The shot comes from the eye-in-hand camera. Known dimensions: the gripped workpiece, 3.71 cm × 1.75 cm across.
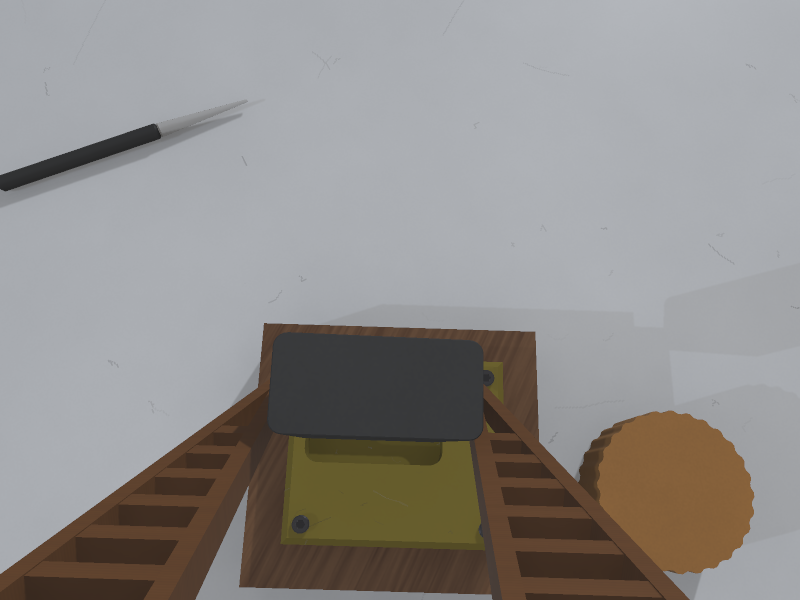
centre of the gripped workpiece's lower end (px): (370, 404)
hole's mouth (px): (374, 428)
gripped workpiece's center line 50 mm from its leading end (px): (377, 387)
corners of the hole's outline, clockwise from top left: (308, 391), (442, 395), (442, 465), (303, 461)
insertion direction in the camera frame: [-0.01, 0.29, 0.96]
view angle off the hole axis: 6 degrees
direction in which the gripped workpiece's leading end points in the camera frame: [-0.07, 0.22, 0.97]
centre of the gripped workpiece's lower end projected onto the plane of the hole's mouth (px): (372, 416)
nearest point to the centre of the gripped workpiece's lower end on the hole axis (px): (371, 417)
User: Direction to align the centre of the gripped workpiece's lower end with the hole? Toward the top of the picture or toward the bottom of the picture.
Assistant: down
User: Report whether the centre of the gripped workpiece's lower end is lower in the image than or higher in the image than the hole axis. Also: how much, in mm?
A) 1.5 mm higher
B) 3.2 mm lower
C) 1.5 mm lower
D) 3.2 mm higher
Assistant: D
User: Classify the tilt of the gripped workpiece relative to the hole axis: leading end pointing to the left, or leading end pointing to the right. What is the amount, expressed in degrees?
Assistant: left, 3 degrees
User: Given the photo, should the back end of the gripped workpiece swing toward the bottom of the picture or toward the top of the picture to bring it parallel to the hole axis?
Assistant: up
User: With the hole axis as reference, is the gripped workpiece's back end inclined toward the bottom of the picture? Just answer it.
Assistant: yes
